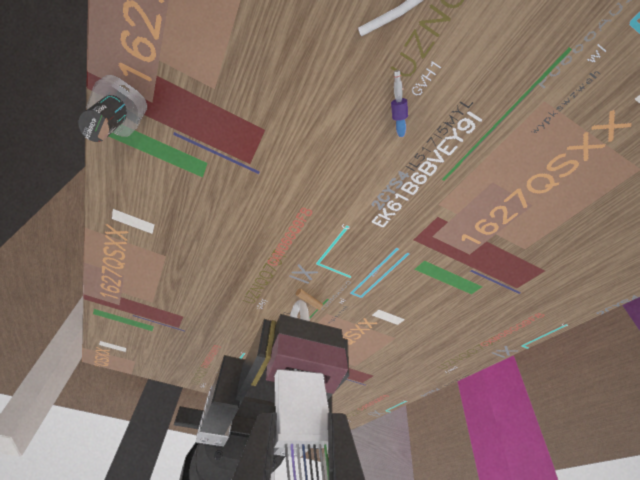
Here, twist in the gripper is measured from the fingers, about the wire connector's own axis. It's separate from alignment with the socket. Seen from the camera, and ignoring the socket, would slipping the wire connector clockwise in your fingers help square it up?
No
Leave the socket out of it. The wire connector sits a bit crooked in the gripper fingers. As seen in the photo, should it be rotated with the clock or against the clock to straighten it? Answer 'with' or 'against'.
against
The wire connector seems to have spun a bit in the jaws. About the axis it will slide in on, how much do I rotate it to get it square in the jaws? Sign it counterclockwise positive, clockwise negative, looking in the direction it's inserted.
20.3°
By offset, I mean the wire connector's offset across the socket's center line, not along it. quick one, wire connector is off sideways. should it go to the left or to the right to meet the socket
to the right
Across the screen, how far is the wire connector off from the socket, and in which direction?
3 mm to the left
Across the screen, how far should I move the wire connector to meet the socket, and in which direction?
3 mm to the right
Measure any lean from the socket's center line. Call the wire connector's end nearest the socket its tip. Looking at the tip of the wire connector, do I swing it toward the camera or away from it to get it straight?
Away
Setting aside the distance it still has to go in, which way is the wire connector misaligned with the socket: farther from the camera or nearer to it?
Nearer
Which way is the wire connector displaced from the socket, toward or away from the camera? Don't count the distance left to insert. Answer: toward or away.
toward
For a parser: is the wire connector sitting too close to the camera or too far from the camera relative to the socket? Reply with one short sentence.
It is too close to the camera.
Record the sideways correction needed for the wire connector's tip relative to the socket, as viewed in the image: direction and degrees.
Right, 5.0°
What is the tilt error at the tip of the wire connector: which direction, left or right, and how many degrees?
Left, 5.0°
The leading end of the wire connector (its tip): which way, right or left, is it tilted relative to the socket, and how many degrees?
Left, 5.0°
